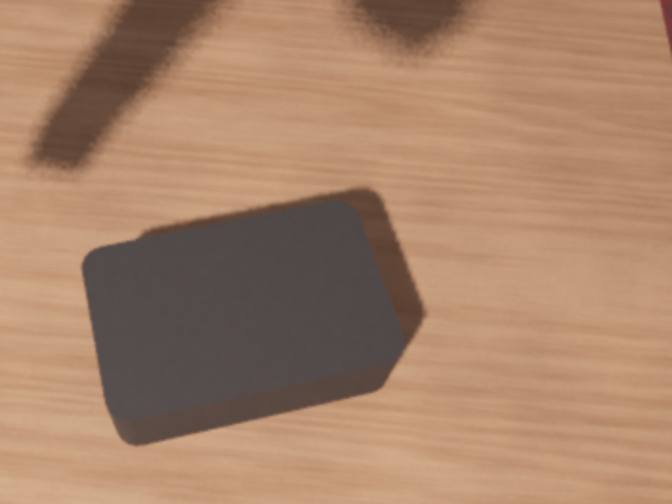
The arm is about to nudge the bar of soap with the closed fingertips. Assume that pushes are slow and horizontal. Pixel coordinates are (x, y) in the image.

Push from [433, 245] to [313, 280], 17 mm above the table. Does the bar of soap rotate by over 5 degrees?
No.
